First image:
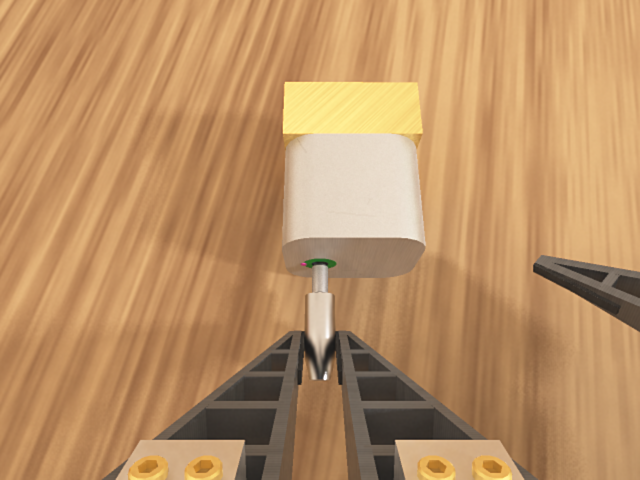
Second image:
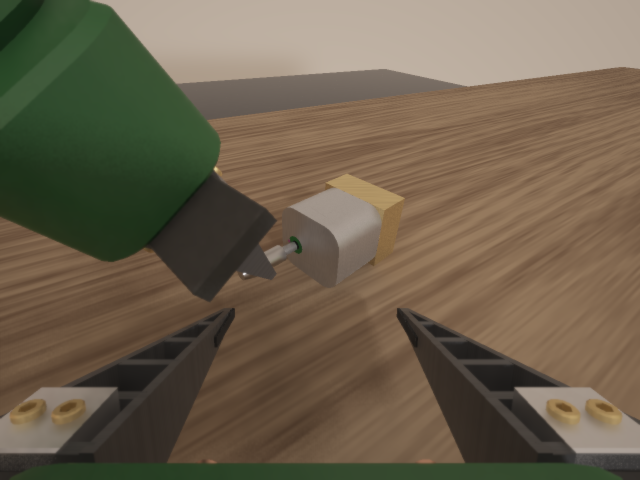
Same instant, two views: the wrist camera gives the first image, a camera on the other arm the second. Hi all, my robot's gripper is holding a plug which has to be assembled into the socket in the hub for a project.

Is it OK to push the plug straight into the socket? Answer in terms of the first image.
Yes. It's lined up and straight, so push it straight in.
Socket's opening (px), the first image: (320, 263)
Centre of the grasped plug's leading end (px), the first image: (320, 265)
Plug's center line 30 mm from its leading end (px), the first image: (320, 353)
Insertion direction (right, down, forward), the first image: [0.00, -0.93, 0.37]
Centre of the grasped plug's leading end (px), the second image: (295, 245)
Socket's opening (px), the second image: (295, 245)
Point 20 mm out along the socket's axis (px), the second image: (269, 259)
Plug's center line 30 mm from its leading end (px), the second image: (253, 267)
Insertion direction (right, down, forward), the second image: [0.71, -0.40, 0.58]
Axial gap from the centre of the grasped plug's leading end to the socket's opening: 0.5 mm
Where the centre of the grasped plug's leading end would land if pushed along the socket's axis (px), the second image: (295, 245)
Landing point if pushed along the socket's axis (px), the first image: (320, 263)
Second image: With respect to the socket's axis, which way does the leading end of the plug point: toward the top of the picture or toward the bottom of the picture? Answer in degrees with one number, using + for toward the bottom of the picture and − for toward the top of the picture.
0
